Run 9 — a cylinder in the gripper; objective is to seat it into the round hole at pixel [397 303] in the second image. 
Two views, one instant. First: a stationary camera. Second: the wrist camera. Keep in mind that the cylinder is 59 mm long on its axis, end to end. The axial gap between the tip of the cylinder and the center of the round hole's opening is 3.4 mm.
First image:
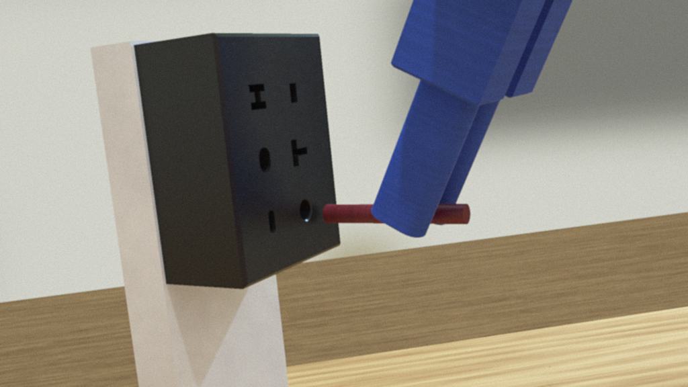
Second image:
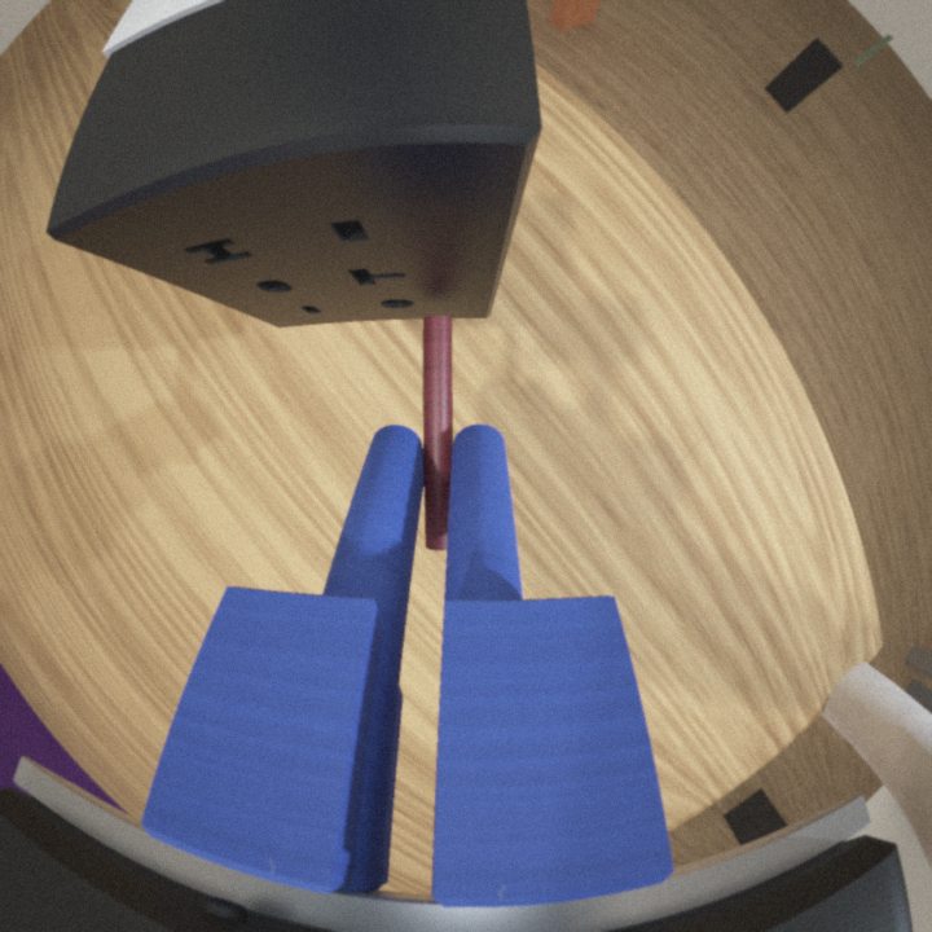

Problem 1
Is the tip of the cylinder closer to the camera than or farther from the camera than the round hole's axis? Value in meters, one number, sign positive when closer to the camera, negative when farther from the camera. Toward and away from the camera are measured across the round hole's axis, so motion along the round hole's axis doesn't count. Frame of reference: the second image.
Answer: -0.0023
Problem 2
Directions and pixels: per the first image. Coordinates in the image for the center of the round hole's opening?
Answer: (306, 209)
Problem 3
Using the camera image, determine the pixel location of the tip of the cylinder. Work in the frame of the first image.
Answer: (327, 213)
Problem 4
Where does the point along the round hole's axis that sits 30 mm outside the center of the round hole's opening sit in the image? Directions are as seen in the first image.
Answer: (373, 209)
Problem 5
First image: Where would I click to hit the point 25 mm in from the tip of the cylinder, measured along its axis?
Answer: (382, 213)
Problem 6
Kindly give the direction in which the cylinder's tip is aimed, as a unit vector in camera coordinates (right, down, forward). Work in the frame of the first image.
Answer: [-0.86, 0.01, 0.51]
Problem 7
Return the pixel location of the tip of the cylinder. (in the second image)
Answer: (437, 318)
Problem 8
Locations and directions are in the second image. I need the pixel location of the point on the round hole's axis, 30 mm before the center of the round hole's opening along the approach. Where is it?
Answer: (396, 422)
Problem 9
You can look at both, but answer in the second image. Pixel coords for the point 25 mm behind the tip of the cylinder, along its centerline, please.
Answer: (437, 415)
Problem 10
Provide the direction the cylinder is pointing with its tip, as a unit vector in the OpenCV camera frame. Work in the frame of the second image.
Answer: [0.00, -0.99, -0.13]
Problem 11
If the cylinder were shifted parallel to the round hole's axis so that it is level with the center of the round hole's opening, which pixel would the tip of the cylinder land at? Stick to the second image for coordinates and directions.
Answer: (437, 306)
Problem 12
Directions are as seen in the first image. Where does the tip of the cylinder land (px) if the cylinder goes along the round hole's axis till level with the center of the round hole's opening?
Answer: (320, 213)
